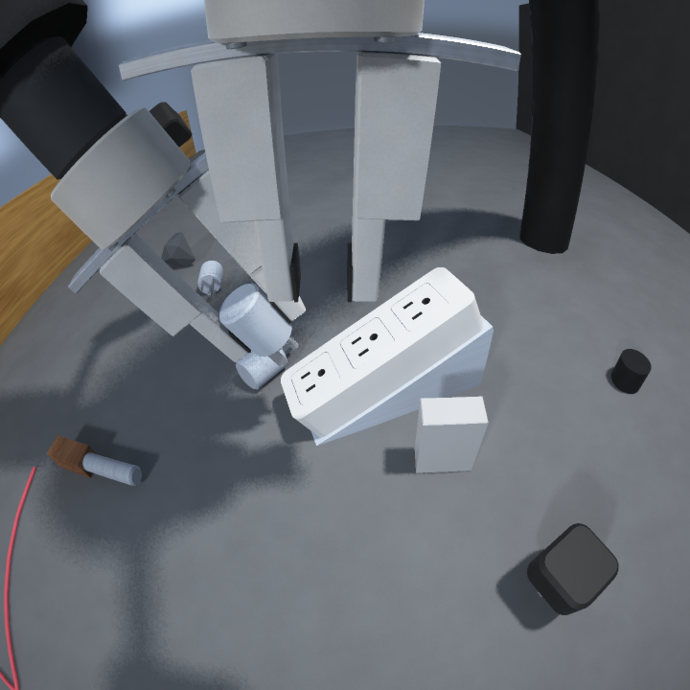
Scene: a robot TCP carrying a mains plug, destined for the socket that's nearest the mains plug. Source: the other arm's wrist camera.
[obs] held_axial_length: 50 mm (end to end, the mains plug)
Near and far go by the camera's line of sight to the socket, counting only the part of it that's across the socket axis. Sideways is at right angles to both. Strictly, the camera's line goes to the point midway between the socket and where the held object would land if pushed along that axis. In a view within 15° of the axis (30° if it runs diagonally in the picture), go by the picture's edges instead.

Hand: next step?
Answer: It's lined up and straight, so slide it straight in.

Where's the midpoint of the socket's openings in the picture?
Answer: [314, 377]

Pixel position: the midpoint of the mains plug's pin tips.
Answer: [288, 352]

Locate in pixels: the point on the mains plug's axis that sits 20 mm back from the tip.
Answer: [269, 333]

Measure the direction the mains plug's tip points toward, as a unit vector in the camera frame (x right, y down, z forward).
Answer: [0.46, 0.56, 0.69]

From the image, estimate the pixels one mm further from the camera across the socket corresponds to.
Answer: 1.0

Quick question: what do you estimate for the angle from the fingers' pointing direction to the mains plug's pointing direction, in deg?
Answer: 0

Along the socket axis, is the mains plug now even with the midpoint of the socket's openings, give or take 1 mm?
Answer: no

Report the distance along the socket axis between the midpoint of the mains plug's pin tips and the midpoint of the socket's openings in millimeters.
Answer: 31 mm

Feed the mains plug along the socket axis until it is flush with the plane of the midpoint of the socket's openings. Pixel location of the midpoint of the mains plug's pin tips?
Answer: [314, 377]

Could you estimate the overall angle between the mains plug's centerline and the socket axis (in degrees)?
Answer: 0
